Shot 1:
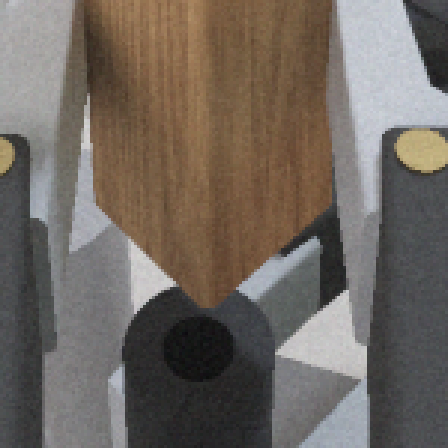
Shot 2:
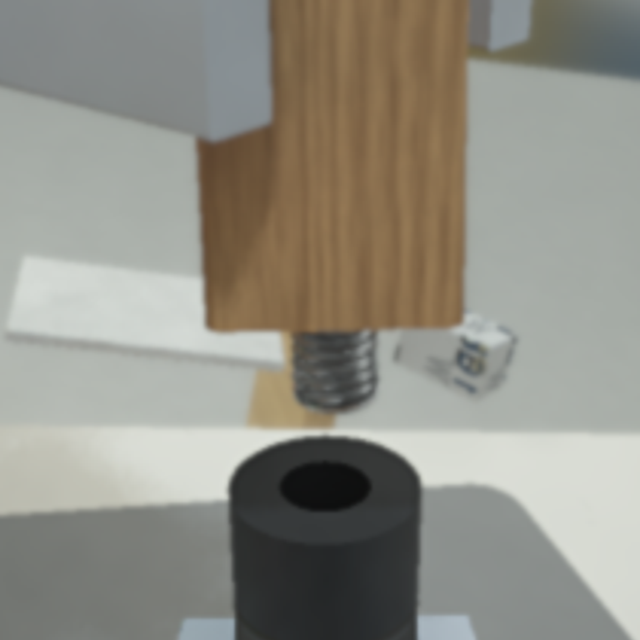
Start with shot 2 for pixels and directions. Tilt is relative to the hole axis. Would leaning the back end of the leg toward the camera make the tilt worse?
No
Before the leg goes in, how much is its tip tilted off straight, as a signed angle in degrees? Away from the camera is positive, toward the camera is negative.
-2°
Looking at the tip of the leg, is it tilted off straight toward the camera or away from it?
Toward
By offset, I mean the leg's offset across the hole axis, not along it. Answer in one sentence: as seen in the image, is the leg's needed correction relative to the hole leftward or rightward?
Its needed correction is leftward.
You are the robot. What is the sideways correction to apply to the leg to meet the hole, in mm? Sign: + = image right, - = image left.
-1 mm
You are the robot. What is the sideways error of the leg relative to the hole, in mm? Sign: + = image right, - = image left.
+1 mm
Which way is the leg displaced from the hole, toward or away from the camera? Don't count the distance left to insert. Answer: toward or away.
toward
